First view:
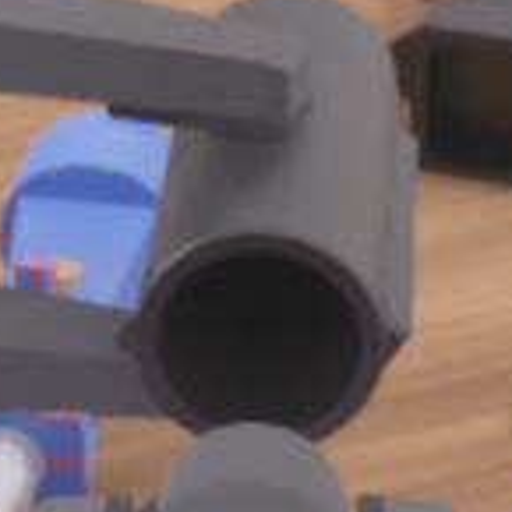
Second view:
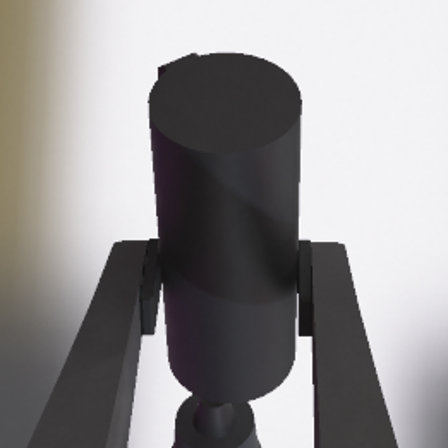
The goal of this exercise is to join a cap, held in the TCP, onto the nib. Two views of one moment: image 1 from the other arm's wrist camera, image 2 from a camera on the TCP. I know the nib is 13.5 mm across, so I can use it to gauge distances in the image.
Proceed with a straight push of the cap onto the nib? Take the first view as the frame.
No. Shift the cap 1 mm right and 3 mm farther from the camera. Then slide it straight on.

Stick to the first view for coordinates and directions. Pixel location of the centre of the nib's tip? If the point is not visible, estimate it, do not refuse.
(259,458)

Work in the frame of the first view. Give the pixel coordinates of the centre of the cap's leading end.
(259,344)

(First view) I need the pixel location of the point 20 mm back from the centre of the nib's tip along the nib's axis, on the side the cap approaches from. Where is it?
(274,325)

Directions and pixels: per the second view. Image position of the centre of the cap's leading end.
(231,352)

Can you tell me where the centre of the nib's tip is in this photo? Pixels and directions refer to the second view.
(213,397)

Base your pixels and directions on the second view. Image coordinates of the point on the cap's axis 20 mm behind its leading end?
(229,258)

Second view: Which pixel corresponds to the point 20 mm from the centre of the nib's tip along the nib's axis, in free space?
(210,310)

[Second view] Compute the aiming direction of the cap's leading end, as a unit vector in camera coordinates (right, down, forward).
[-0.01, 0.71, 0.70]

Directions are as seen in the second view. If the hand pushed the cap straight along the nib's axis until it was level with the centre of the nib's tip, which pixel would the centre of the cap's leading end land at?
(233,400)

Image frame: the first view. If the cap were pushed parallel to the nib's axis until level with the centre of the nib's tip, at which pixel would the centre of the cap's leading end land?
(249,422)
